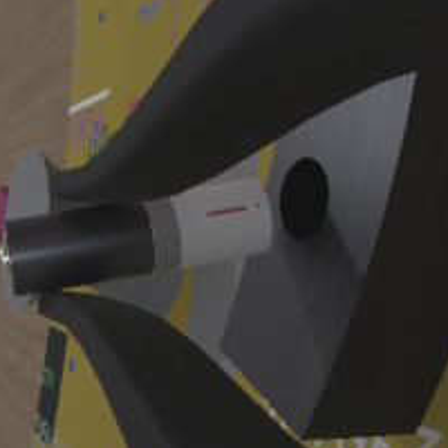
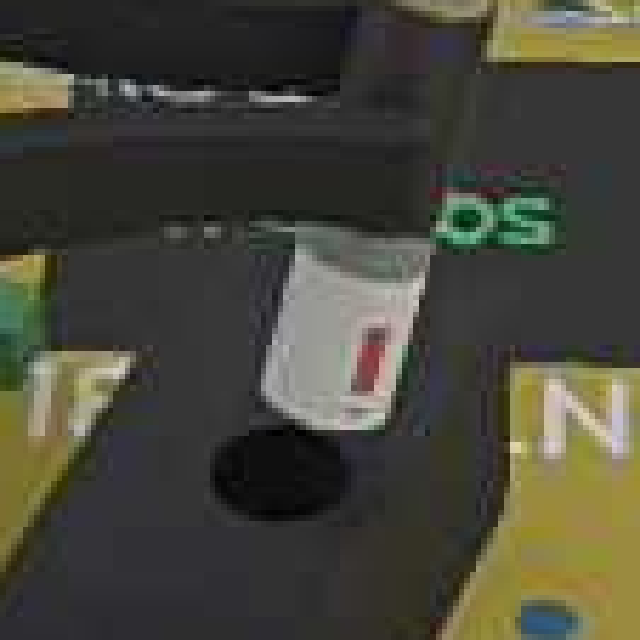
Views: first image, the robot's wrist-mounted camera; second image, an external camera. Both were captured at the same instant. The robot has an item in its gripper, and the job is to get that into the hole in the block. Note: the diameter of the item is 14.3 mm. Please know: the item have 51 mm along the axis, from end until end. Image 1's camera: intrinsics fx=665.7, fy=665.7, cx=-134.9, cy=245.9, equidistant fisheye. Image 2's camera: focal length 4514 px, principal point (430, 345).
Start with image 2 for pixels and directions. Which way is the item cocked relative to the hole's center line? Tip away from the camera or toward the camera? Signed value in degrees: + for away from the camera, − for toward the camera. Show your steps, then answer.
If it were straight, the item would be seen about 48° from end-on
It's seen about 64° from end-on
Its back end leans 64 - 48 = 16° away from the camera, so its tip points toward the camera
=> -16
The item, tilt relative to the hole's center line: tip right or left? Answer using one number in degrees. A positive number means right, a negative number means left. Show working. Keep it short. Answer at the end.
Tip at (323, 401)
30 mm back along its center line: (389, 158)
If it were straight, that would be at (321, 190)
The difference has a component of 69.1 px right
At about 9.39 px/mm, that's 69.1 / 9.39 = 7.4 mm
Its back end leans asin(7.4 / 30) = 14° that way, so its tip points left
=> -14
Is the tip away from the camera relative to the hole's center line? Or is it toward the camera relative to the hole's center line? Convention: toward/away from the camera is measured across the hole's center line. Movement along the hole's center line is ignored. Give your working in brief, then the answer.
Image 2: tip at (323, 401), hole at (280, 473)
Image 1: tip at (259, 215), hole at (303, 198)
Let g be the gap along the axis, d the offset away from image 2's camera, and s the offset to the right in image 2
s ≈ 4.9 mm
In image 2 it looks 7.9 mm out along the axis: 0.73 g + 0.68 d = 7.9
In image 1 it looks 4.7 mm across the axis (down is positive): 0.98 d + 0.2 s = 4.7
Solving: g = 7.3 mm, d = 3.8 mm
=> away
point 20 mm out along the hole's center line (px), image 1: (219, 183)
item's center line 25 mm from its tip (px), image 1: (138, 237)
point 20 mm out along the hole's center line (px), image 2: (277, 337)
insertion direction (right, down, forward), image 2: [-0.01, 0.75, 0.66]
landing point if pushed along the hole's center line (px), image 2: (324, 449)
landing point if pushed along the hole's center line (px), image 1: (287, 220)
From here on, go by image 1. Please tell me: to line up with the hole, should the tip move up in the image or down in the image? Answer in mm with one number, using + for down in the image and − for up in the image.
-4.6
